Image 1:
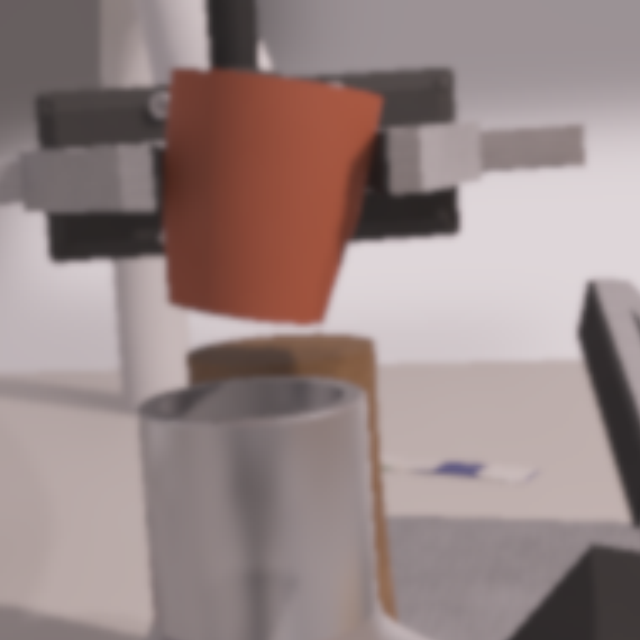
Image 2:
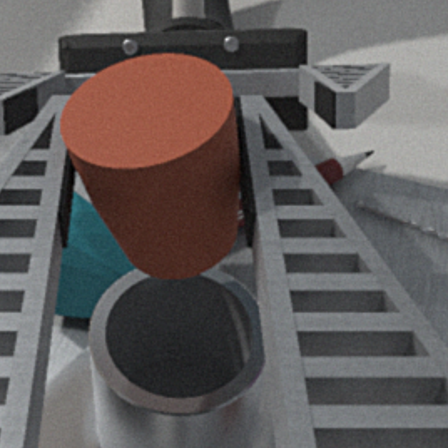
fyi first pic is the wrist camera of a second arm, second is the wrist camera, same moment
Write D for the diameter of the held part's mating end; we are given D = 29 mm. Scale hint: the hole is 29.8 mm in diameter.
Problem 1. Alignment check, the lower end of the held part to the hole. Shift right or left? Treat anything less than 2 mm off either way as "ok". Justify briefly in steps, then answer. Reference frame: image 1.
Bottom at (245, 311), hole at (251, 398)
Gap along the axis ≈ 15.5 mm
Pushed straight in, it lands at (252, 414)
Its miss has a component of 0.5 px right
Scale that way ≈ 6.51 px/mm
Offset = 0.5 / 6.51 = 0.1 mm
Final answer: ok

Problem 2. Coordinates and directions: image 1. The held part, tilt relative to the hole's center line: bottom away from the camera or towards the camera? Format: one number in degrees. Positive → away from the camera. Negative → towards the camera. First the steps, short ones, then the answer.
If it were straight, the held part would be seen about 83° from end-on
It's seen about 83° from end-on
Its rear end leans 83 - 83 = 0°
Final answer: 0

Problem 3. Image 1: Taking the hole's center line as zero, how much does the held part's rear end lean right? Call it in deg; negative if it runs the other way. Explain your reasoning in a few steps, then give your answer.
Bottom at (245, 311)
30 mm back along its center line: (273, 107)
If it were straight, that would be at (231, 105)
The difference has a component of 41.3 px right
At about 6.92 px/mm, that's 41.3 / 6.92 = 6.0 mm
Its rear end leans asin(6.0 / 30) = 12° that way, so its bottom points left
Final answer: 12

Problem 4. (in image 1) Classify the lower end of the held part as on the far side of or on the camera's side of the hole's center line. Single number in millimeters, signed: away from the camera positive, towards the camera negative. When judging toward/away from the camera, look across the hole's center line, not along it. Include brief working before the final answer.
Image 1: bottom at (245, 311), hole at (251, 398)
Image 2: bottom at (179, 232), hole at (178, 330)
Let g be the gap along the axis, d the offset away from image 1's camera, and s the offset to the right in image 1
s ≈ 0.1 mm
In image 1 it looks 12.8 mm out along the axis: 0.98 g + 0.2 d = 12.8
In image 2 it looks 19.0 mm out along the axis: 0.57 g - 0.82 d - 0.02 s = 19.0
Solving: g = 15.6 mm, d = -12.3 mm
Final answer: -12.3

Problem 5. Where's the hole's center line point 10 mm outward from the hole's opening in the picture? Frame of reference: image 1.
(246, 335)

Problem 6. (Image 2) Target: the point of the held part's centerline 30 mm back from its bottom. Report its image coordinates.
(148, 120)

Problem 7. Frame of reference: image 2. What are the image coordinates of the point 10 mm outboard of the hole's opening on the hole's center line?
(179, 299)

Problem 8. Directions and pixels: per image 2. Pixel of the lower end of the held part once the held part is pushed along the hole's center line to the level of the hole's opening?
(178, 281)

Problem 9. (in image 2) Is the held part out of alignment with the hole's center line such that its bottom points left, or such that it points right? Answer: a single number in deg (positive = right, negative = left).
11

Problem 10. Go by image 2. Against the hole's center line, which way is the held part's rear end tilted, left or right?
left

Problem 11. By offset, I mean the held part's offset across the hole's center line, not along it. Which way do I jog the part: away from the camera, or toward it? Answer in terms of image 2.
toward

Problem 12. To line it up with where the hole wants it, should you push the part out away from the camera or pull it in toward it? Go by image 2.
Pull in
